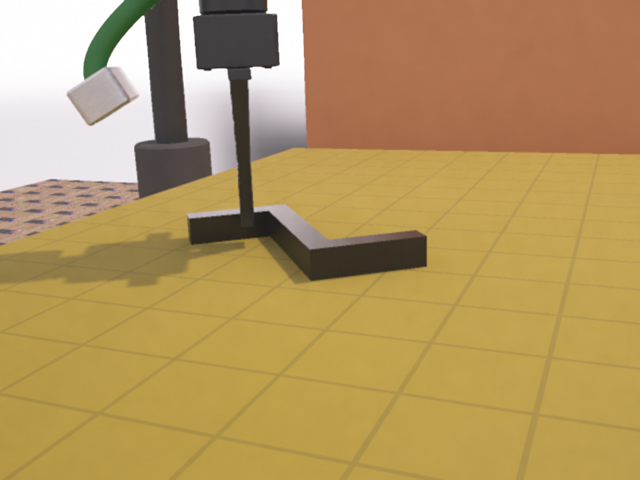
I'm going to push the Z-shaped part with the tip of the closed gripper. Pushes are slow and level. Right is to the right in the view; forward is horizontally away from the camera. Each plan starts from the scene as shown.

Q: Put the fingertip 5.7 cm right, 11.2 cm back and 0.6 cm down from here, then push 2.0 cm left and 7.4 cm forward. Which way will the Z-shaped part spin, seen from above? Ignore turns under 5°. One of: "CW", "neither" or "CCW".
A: neither

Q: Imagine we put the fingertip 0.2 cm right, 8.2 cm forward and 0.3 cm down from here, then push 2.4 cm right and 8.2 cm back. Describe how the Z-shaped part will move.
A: It slides along with almost no turn.

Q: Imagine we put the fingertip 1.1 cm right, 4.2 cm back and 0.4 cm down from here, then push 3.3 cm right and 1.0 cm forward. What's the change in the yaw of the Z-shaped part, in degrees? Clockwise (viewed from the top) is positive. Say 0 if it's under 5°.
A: -7

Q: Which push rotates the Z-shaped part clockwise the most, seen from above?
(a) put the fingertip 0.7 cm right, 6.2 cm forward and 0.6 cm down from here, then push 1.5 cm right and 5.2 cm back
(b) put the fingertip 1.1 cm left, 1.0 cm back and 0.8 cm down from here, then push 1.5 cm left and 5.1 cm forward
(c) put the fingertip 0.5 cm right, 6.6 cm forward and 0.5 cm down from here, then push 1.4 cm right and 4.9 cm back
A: (b)

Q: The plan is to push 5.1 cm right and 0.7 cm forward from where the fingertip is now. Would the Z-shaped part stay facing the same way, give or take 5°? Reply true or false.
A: false

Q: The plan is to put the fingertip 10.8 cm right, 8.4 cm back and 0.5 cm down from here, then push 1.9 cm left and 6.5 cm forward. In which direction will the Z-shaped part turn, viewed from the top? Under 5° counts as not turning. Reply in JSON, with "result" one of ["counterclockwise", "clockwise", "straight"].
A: {"result": "counterclockwise"}

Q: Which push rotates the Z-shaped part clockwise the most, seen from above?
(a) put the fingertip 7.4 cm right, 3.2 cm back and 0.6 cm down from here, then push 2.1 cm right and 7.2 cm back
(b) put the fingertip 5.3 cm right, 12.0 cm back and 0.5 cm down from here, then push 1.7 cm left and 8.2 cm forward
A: (a)

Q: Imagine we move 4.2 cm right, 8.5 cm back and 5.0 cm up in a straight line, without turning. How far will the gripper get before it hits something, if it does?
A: All the way
